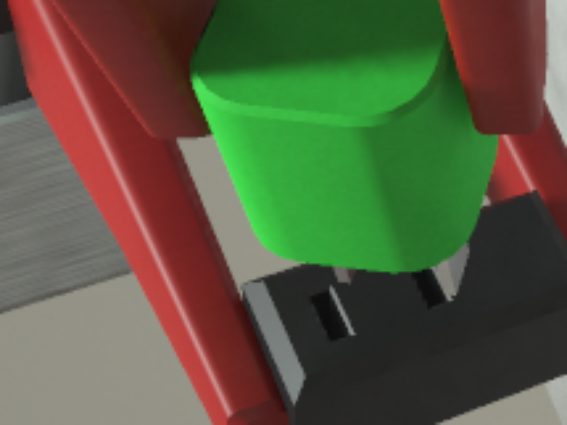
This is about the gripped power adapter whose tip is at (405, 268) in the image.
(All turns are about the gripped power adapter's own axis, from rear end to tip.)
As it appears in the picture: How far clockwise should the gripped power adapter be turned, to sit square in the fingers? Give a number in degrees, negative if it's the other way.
-8.7
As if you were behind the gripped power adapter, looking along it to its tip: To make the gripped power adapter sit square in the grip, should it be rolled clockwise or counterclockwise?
counterclockwise
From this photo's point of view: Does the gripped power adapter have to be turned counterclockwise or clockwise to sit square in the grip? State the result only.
counterclockwise
